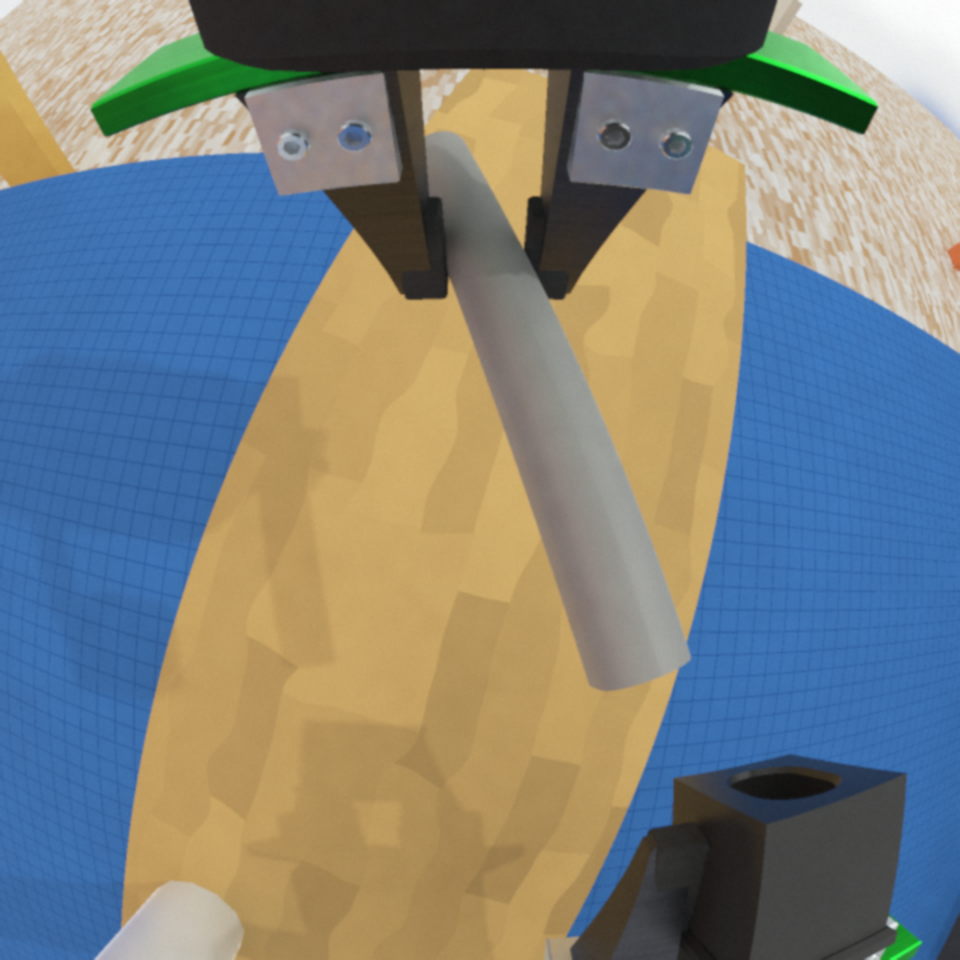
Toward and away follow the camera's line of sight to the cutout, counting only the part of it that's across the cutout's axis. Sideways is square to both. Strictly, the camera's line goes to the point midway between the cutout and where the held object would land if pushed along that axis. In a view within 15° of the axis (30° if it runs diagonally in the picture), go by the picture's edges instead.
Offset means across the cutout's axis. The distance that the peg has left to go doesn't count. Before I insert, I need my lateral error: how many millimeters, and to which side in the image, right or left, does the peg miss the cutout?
21.4 mm, left
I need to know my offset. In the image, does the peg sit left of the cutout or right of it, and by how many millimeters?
Left of it, 21.4 mm
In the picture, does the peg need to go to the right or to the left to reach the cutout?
It needs to go to the right.
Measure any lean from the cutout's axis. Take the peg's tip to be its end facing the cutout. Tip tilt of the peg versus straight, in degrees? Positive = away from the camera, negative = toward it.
+10.4°
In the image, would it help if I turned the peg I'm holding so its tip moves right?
No
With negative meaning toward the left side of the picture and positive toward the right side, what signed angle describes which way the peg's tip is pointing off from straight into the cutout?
+13.7°
